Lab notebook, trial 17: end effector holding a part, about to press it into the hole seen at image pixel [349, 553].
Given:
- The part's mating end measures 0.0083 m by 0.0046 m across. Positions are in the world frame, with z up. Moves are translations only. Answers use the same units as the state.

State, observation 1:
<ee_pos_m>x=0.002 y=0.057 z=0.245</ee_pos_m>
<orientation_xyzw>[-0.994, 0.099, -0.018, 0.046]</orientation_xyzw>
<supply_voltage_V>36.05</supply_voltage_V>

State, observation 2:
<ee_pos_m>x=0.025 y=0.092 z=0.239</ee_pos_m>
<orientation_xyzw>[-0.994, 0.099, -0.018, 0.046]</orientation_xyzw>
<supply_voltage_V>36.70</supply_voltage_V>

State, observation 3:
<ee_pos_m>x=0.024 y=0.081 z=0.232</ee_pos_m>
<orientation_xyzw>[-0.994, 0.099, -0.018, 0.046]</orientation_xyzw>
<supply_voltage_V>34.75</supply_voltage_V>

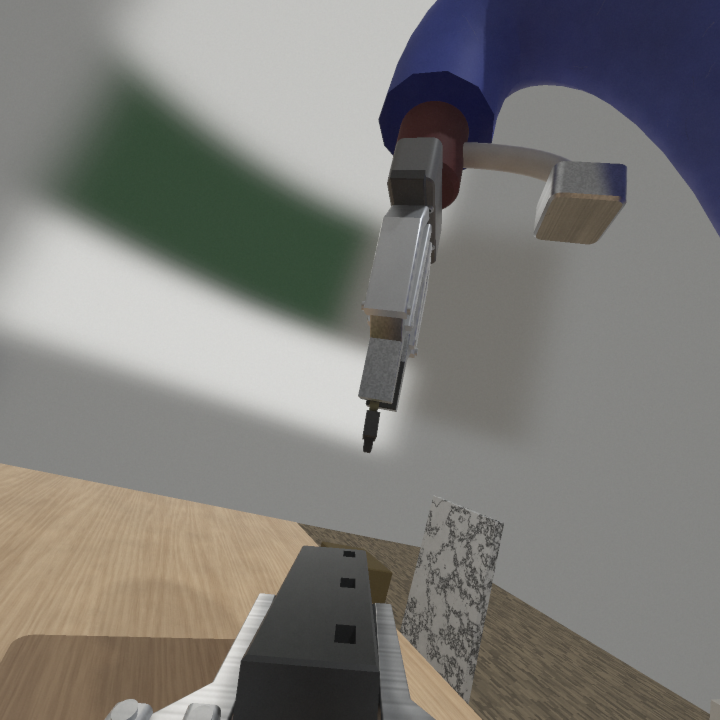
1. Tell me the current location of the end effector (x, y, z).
x=0.024 y=0.081 z=0.232
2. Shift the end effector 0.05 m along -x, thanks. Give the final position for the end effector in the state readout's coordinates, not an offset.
x=-0.026 y=0.081 z=0.232
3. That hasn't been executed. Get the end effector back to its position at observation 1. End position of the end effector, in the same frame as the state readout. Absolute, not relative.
x=0.002 y=0.057 z=0.245
